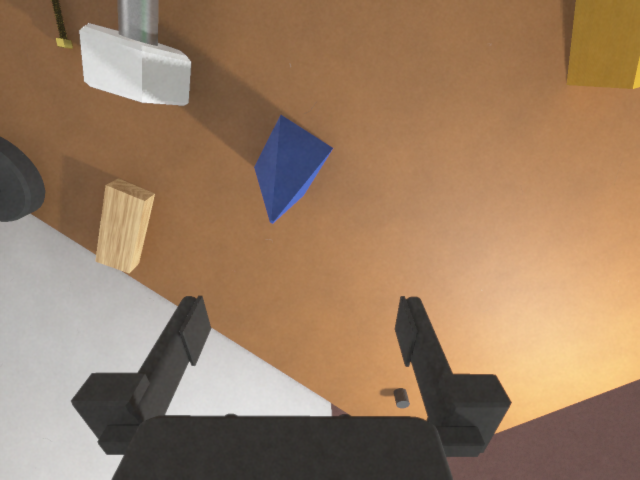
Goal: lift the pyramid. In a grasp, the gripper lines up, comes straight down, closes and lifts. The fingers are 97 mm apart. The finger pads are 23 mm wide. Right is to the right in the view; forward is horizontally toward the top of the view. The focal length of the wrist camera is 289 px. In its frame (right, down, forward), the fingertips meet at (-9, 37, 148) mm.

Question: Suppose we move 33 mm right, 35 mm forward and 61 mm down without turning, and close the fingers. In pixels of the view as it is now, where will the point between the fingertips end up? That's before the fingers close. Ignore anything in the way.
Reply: (358, 201)

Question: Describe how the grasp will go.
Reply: A finger hits the pyramid on the way in.
